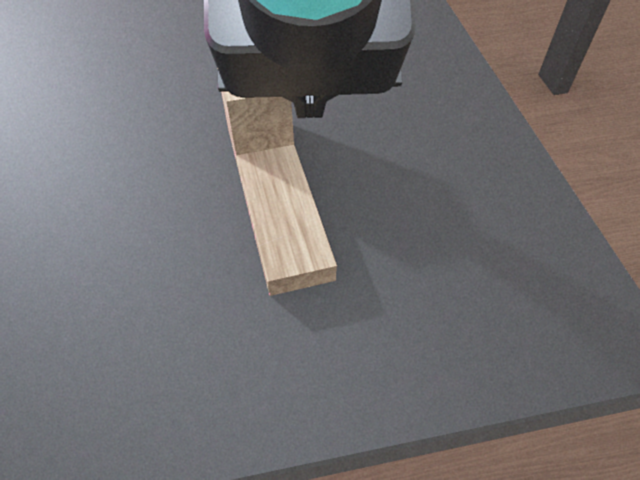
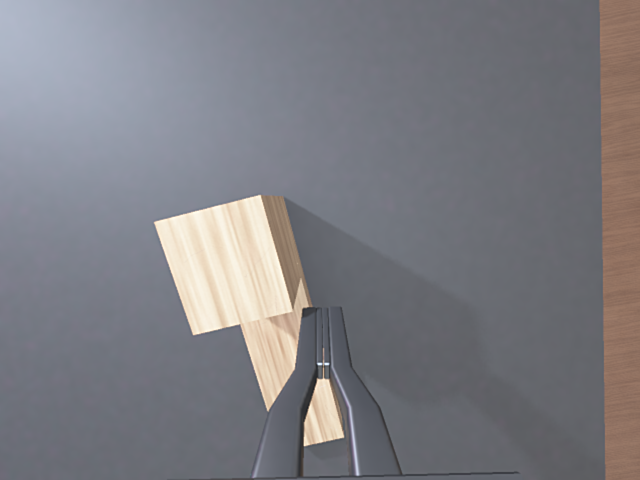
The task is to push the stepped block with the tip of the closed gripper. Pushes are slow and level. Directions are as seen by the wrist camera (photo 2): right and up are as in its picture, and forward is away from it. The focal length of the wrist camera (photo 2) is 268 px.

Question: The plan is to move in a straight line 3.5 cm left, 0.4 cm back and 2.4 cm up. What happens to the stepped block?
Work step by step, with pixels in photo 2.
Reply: The push goes from [322, 315] to [246, 266].
In photo 2, it goes mostly left.
The center of mass is at [265, 298]. Projected to the push's height, it's at [252, 323].
The push's line passes above the center of mass.
Pushing left, above the center of mass, turns it counterclockwise.
Answer: It slides, and turns counterclockwise by about 20° (seen from above).
